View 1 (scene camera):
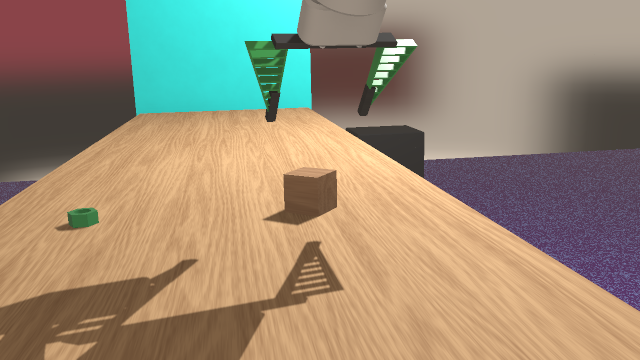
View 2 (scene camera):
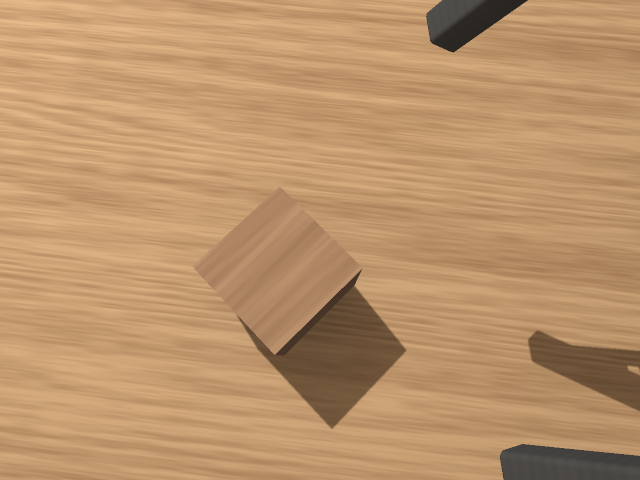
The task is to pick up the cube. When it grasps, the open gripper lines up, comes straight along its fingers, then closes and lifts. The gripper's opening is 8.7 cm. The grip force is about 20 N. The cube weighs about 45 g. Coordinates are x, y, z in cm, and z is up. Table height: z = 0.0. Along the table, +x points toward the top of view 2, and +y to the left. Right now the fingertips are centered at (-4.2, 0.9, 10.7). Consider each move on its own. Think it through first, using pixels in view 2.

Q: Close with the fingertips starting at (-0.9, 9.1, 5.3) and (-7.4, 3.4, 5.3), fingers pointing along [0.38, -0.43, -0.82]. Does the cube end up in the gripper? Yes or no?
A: Open fingertips: (175, 176) and (347, 376)
Their height above the table: 5.3 cm
Way in: clear.
Between the pads: nothing. They close 1.2 cm short of it.
Answer: No

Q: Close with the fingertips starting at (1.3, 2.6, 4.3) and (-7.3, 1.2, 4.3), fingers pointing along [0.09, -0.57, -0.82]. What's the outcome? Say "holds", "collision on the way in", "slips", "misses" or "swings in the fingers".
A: Open fingertips: (363, 131) and (411, 371)
Their height above the table: 4.3 cm
Way in: clear.
Between the pads: nothing. They close 0.6 cm to the side of it.
Answer: misses

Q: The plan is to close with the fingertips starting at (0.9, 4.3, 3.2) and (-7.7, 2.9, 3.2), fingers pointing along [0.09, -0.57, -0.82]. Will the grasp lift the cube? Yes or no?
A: Open fingertips: (317, 152) and (356, 380)
Their height above the table: 3.2 cm
Way in: clear.
The fingers overlap it by 1.4 cm from their tips.
They meet a corner or a slope.
That's too steep for friction to hold.
Answer: No

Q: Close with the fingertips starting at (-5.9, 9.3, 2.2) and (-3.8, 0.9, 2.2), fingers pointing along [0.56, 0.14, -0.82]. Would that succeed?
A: Open fingertips: (185, 330) and (405, 274)
Their height above the table: 2.2 cm
Way in: clear.
The fingers overlap it by 2.6 cm from their tips.
They meet a corner or a slope.
That's too steep for friction to hold.
Answer: No

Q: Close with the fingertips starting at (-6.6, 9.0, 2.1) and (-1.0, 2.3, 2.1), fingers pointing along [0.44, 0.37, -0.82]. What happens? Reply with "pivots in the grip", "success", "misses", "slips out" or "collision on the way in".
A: Open fingertips: (193, 348) and (366, 206)
Their height above the table: 2.1 cm
Way in: clear.
The fingers overlap it by 2.7 cm from their tips.
Width at the pads: 4.3 cm
Once gripped, the pads press on it head-on.
Weight: about 45 g
Center of mass: (282, 276)
The pads can hold that.
Answer: success

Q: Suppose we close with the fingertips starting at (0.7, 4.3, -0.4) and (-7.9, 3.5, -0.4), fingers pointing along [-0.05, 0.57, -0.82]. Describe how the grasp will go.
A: Open fingertips: (318, 188) and (336, 382)
Their height above the table: -0.4 cm
Way in: a finger hits the table at (352, 384).
Answer: A finger hits the table on the way in.

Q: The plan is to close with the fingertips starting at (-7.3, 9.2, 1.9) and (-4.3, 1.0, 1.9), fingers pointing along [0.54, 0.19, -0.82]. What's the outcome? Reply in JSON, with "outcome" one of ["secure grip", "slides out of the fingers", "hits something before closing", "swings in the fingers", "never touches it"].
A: Open fingertips: (187, 367) and (400, 289)
Their height above the table: 1.9 cm
Way in: clear.
The fingers overlap it by 1.7 cm from their tips.
They meet a corner or a slope.
That's too steep for friction to hold.
Answer: {"outcome": "slides out of the fingers"}

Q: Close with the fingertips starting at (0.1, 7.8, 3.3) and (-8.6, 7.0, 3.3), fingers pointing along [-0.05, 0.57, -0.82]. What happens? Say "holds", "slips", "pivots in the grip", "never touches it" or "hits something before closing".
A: Open fingertips: (226, 171) and (236, 408)
Their height above the table: 3.3 cm
Way in: clear.
The fingers overlap it by 1.3 cm from their tips.
They meet a corner or a slope.
That's too steep for friction to hold.
Answer: slips
